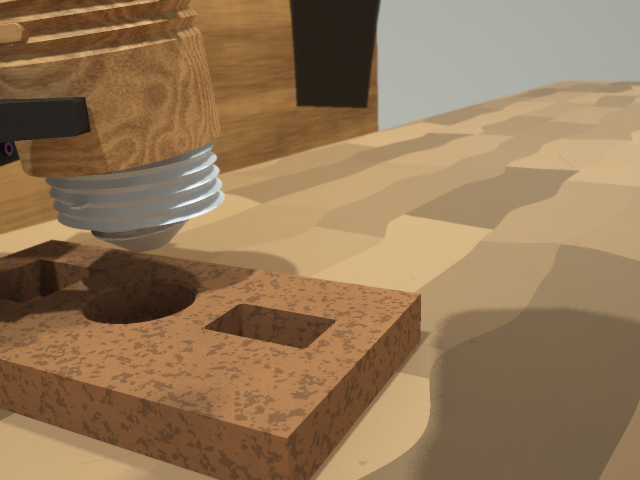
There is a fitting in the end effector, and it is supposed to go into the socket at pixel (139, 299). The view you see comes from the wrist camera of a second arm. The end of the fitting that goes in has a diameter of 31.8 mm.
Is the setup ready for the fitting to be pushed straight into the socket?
Not yet. Tilt the fitting's tail end 7° right and 3° away from the camera, pivoting on its tip. Shift the fitting 5.0 mm left and 17.0 mm towards the camera. Then push it straight in.
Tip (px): [149, 243]
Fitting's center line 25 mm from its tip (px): [130, 168]
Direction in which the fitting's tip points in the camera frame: [0.14, 0.92, 0.37]
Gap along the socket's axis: 11.9 mm
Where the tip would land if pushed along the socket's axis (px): [154, 278]
